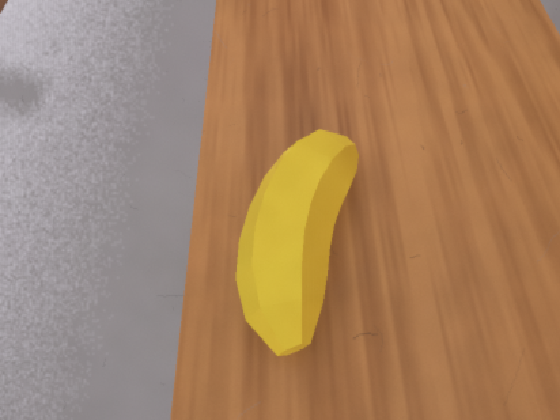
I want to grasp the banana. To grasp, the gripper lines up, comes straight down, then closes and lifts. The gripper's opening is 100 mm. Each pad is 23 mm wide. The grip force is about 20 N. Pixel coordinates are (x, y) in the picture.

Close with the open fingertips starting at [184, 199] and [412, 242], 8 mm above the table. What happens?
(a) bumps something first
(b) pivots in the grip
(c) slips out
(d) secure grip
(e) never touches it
d
